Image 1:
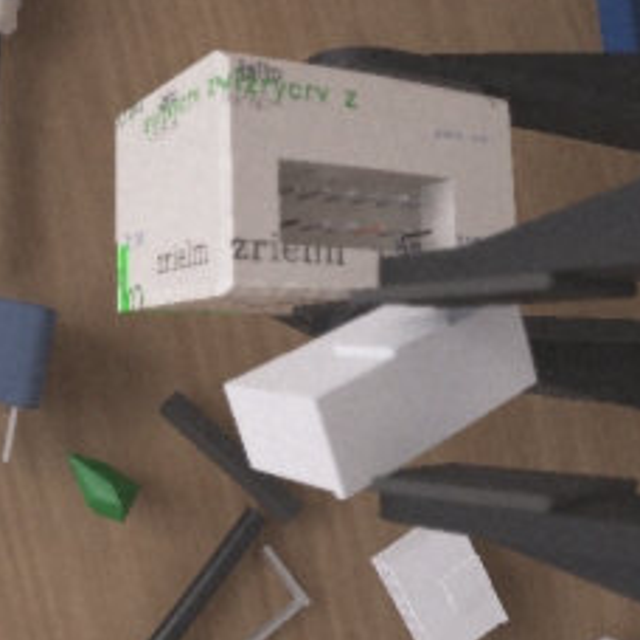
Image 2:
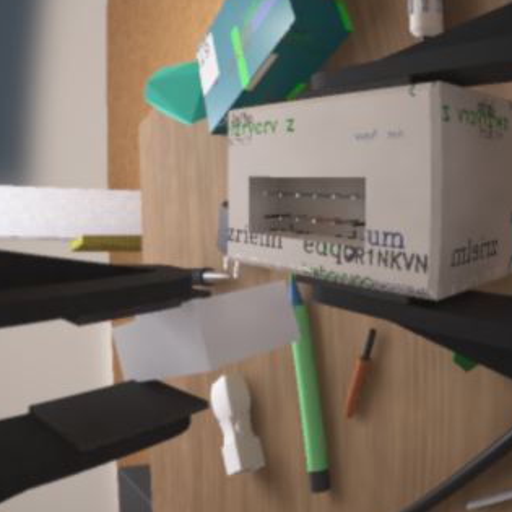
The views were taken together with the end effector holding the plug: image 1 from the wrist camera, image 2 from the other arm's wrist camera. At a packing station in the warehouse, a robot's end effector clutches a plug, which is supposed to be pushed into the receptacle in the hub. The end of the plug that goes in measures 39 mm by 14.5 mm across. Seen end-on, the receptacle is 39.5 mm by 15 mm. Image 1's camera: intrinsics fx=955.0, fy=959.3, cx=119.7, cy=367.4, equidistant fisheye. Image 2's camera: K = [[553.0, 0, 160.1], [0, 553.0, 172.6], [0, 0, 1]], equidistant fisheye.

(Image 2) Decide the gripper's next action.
Tilt the plug's tail end 3° toward the top of the picture, pivoting on its leading end. Turn it 22° clockwise, as seen from its tail end. Move the plug 26.4 mm toward the top of the picture and 20.1 mm toward the viewer. Then push it straight in.

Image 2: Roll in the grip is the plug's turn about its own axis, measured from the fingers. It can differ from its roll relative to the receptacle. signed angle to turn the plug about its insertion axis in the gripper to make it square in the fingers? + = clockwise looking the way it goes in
+22°
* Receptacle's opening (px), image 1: (372, 209)
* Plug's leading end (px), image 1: (331, 378)
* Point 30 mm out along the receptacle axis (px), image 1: (481, 182)
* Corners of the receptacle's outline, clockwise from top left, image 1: (277, 158), (452, 178), (456, 255), (279, 244)
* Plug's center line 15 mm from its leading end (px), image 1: (386, 383)
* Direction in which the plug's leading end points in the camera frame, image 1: [-0.38, -0.05, 0.92]
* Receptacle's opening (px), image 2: (301, 208)
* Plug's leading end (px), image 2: (243, 323)
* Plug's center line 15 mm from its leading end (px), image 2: (196, 336)
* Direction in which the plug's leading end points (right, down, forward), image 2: [0.84, -0.05, 0.53]
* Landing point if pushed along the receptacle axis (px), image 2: (261, 320)
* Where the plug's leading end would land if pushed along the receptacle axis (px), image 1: (312, 377)

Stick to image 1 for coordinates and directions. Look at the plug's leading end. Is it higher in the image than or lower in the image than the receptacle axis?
Lower

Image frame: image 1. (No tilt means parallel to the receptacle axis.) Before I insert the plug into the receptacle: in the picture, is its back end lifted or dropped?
Dropped
